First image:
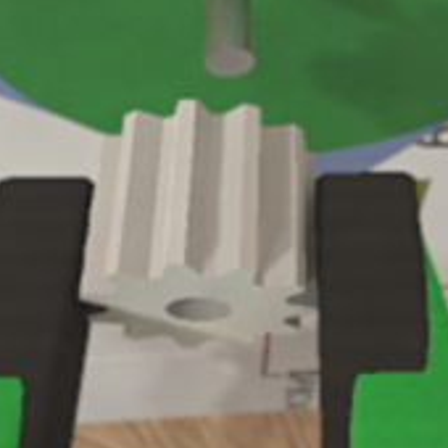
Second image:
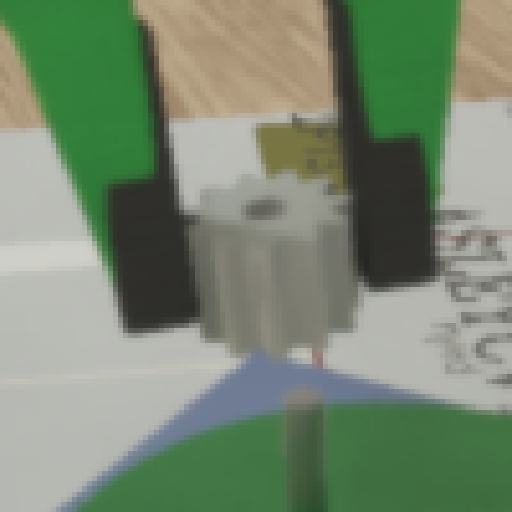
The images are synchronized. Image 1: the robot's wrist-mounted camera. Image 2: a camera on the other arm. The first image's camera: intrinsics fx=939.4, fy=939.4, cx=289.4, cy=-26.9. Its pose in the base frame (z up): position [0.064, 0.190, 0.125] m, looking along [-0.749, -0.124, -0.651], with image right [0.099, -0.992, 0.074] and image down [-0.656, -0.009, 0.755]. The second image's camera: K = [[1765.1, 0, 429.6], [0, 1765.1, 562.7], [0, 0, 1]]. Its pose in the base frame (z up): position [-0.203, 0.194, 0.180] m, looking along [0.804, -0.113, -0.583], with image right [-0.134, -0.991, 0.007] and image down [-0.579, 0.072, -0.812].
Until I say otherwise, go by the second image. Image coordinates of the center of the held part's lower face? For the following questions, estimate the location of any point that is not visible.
(279, 317)
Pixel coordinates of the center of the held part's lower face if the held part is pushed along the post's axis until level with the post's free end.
(283, 397)
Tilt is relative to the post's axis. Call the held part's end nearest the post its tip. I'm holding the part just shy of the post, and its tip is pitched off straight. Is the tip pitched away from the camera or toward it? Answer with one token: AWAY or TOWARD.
AWAY
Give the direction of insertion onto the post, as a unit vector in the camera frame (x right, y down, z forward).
[-0.01, 0.81, 0.58]
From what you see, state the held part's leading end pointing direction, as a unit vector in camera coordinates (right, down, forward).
[0.06, 0.78, 0.62]
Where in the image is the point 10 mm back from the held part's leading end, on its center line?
(270, 243)
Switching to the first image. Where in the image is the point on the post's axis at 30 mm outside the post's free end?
(241, 366)
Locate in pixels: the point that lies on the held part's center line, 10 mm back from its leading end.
(201, 259)
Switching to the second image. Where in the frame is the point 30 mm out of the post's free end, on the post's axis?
(293, 169)
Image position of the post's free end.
(303, 397)
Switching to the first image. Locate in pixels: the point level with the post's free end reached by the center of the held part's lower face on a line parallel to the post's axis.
(206, 59)
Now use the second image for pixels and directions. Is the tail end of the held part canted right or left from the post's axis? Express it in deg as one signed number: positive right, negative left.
-3.9
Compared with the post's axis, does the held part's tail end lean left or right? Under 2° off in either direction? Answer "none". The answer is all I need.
left
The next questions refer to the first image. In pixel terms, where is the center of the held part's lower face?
(208, 155)
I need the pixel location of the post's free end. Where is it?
(229, 62)
